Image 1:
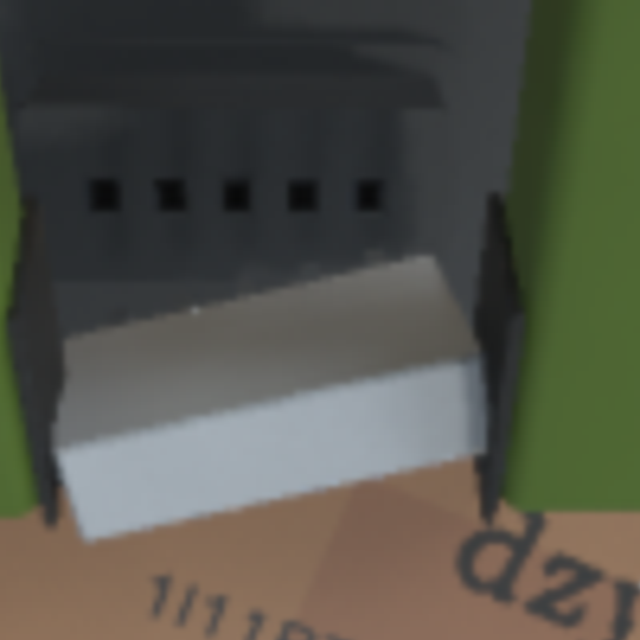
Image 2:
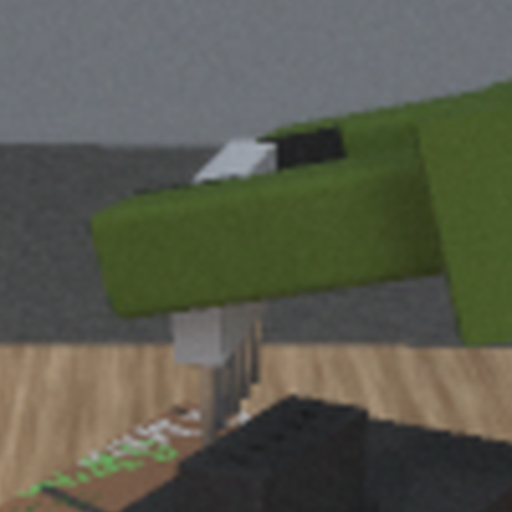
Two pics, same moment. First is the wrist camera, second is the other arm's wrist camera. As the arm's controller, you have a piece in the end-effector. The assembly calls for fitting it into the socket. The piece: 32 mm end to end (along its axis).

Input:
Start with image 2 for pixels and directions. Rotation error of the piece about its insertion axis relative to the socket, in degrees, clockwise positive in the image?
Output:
-11
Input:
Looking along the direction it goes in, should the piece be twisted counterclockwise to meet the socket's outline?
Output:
No.
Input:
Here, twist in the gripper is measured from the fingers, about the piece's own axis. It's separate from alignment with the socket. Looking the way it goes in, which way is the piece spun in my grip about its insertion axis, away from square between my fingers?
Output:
Counterclockwise
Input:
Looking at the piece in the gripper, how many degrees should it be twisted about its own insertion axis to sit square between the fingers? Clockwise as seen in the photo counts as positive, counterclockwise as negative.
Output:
11°
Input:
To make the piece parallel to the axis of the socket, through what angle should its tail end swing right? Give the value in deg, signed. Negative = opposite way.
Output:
3
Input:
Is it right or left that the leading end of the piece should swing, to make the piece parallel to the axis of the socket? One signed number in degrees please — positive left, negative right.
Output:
3
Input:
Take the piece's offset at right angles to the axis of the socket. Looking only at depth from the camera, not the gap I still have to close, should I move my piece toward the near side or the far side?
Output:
Toward the near side.
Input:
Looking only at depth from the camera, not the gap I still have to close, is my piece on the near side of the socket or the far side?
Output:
It's on the far side.
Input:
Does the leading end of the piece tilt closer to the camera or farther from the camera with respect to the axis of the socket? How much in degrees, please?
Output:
farther, 5 degrees
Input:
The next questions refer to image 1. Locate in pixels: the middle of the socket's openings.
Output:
(235, 197)
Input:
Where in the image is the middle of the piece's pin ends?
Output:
(246, 288)
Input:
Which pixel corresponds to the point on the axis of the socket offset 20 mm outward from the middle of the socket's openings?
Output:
(222, 276)
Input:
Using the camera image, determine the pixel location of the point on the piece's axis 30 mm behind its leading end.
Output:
(274, 438)
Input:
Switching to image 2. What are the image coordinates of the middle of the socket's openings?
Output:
(275, 435)
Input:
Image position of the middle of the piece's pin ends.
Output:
(233, 411)
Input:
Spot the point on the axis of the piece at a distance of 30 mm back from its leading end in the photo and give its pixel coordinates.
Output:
(223, 188)
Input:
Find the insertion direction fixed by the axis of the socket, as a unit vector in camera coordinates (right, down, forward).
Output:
[-0.04, 0.93, 0.36]
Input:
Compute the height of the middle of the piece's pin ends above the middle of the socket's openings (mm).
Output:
2.5 mm
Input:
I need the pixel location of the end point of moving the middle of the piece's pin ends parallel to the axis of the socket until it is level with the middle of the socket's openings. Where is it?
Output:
(232, 429)
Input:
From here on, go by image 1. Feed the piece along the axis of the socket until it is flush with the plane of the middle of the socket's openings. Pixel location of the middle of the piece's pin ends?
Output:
(247, 279)
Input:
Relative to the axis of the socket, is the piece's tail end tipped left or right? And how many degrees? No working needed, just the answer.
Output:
right, 6 degrees
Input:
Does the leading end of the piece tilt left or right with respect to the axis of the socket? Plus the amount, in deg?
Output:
left, 6 degrees
